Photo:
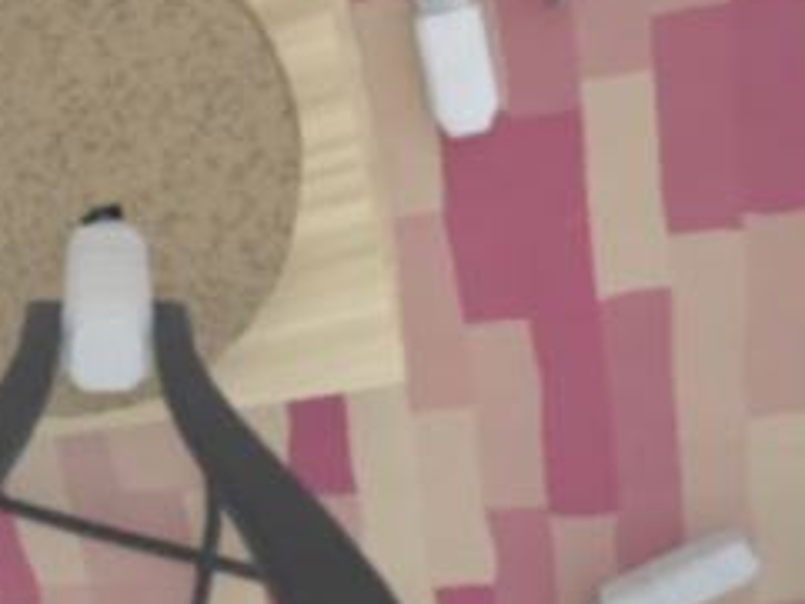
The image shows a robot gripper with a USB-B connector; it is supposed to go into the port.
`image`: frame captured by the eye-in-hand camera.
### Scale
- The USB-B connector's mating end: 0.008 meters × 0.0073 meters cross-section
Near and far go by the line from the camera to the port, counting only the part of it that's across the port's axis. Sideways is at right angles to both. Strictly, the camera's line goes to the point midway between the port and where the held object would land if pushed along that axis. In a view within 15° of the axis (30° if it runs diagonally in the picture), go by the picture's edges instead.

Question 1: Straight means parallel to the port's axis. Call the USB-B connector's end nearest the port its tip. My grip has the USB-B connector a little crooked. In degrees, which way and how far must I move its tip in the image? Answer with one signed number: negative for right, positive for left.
-8°
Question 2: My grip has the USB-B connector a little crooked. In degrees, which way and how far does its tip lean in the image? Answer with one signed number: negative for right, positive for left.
8°
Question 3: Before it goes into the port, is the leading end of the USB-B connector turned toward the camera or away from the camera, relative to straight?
away
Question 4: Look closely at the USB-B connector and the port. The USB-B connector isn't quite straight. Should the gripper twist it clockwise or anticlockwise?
anticlockwise
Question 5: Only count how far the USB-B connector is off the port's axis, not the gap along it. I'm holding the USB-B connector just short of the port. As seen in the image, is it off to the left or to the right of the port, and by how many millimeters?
To the right, 1.4 mm
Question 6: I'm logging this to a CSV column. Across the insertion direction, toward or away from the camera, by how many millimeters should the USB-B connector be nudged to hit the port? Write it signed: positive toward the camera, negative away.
-3.2
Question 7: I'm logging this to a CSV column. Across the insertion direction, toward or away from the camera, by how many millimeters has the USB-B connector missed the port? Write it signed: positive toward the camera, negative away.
3.2
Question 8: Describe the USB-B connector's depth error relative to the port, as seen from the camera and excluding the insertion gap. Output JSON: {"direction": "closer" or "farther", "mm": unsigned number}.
{"direction": "closer", "mm": 3.2}
